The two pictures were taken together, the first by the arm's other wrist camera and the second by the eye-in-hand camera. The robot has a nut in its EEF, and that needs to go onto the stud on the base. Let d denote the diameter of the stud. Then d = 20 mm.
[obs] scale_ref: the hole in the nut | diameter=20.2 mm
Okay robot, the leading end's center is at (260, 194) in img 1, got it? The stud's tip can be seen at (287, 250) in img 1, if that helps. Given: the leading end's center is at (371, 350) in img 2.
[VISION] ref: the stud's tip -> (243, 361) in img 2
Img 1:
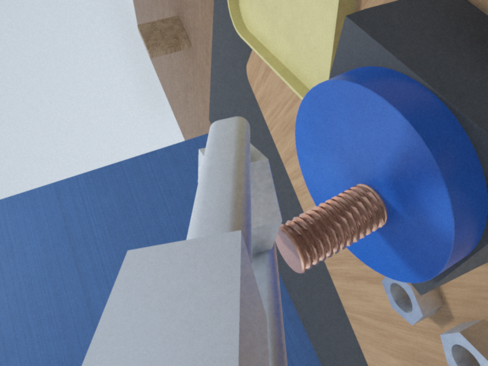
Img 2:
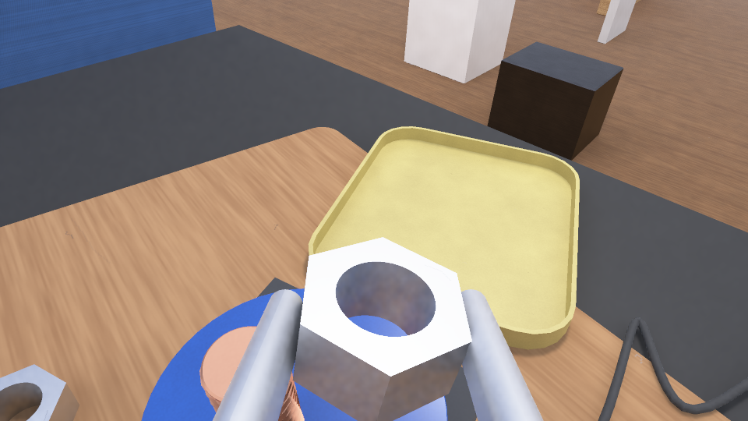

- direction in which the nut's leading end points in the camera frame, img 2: [-0.18, 0.80, 0.58]

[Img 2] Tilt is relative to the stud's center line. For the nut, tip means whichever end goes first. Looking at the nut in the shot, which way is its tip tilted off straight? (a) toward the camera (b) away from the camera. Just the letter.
a
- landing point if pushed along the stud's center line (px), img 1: (273, 187)

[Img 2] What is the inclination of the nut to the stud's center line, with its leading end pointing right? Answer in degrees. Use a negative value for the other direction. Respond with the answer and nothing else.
-12.3

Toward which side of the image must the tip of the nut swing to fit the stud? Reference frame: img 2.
Right

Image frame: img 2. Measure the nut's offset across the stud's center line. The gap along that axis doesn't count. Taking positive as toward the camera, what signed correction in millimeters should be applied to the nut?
-8.3 mm

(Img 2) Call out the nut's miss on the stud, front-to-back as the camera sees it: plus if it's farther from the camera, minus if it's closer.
-8.3 mm
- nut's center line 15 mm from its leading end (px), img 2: (384, 303)

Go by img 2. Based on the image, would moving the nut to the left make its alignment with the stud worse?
No

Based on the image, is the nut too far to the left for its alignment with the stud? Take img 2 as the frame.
No
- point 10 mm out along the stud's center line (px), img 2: (234, 337)
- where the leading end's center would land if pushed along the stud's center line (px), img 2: (371, 363)

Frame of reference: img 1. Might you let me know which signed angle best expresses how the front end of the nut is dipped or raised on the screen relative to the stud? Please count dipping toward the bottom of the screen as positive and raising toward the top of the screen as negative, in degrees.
+13.3°

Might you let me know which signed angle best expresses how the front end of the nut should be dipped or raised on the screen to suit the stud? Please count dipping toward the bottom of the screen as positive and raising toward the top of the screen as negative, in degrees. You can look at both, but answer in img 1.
-13.3°
